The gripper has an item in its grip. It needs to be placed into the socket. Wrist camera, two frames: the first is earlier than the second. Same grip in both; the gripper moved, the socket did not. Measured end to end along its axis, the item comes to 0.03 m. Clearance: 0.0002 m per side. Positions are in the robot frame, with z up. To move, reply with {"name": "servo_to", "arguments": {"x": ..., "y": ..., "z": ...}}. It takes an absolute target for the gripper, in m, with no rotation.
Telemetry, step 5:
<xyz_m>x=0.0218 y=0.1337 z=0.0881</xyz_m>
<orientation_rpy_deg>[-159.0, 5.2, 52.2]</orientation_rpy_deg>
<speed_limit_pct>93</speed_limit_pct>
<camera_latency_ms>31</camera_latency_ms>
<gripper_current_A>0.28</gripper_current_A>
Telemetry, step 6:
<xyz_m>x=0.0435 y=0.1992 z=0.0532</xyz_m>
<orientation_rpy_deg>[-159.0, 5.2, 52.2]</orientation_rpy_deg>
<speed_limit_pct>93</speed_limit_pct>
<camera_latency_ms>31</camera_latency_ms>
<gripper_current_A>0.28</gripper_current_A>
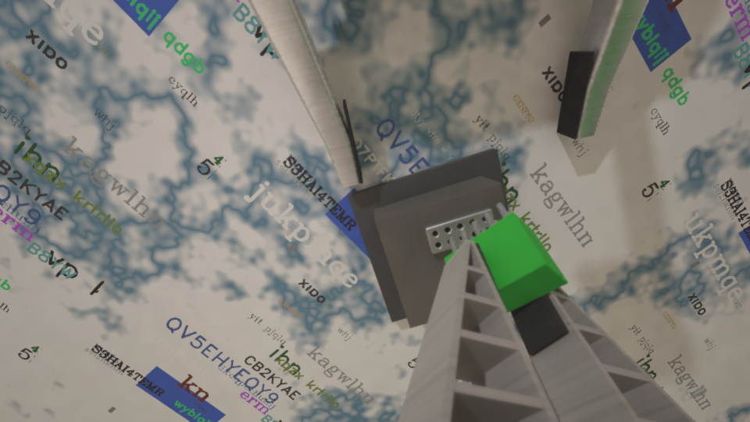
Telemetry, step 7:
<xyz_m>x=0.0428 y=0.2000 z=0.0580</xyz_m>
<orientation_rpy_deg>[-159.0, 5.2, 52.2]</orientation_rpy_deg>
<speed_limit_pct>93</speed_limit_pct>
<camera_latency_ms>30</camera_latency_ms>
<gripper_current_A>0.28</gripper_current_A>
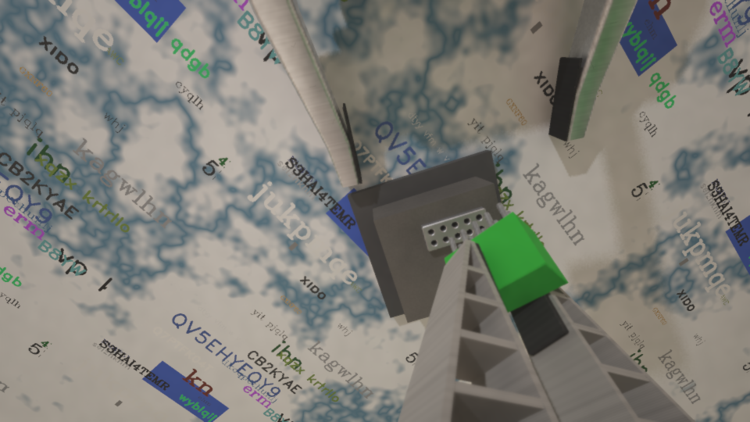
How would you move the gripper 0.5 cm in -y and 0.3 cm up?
{"name": "servo_to", "arguments": {"x": 0.0428, "y": 0.1950, "z": 0.0610}}
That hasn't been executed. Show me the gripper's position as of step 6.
x=0.0435 y=0.1992 z=0.0532
